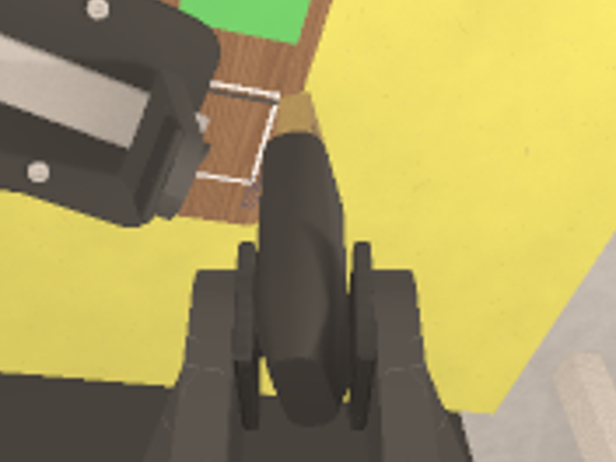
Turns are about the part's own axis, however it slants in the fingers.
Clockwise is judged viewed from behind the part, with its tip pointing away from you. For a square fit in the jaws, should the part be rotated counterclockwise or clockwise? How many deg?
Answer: clockwise, 14.2 degrees

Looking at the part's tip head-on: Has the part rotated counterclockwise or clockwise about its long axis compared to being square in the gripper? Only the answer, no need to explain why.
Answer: clockwise
